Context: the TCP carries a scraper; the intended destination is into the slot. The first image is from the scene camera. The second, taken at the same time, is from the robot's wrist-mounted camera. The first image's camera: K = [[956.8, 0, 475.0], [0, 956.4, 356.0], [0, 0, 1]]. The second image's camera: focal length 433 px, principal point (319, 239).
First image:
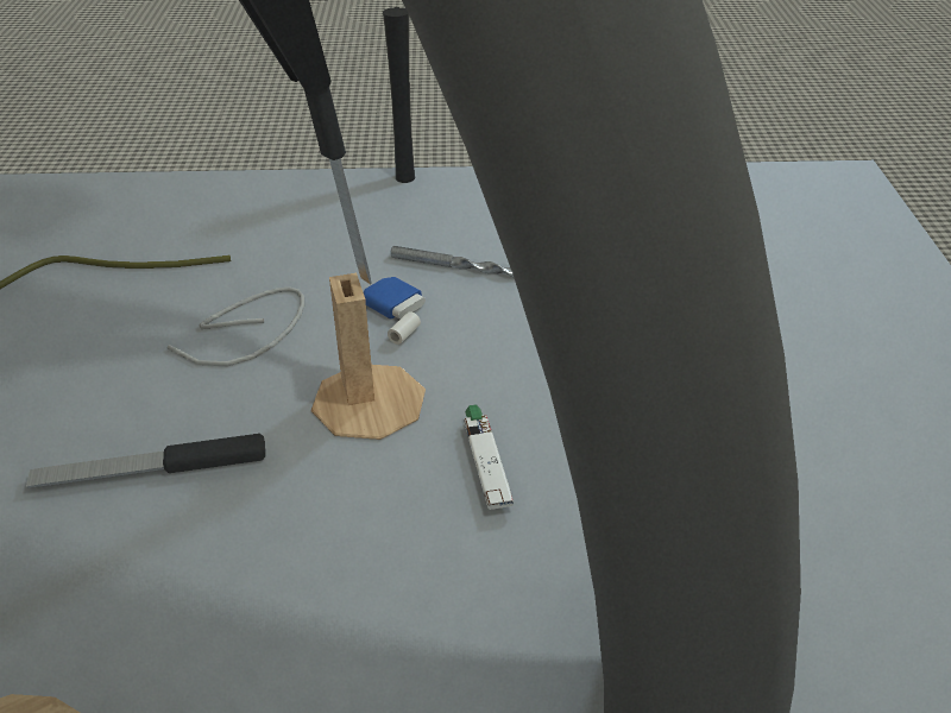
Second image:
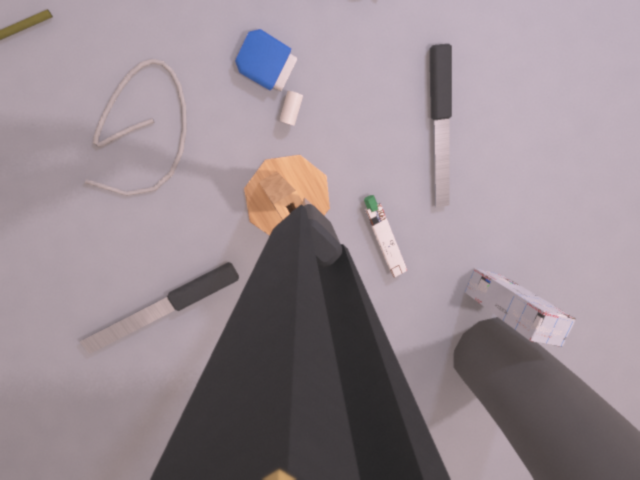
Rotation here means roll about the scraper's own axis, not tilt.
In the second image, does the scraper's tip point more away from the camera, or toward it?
away
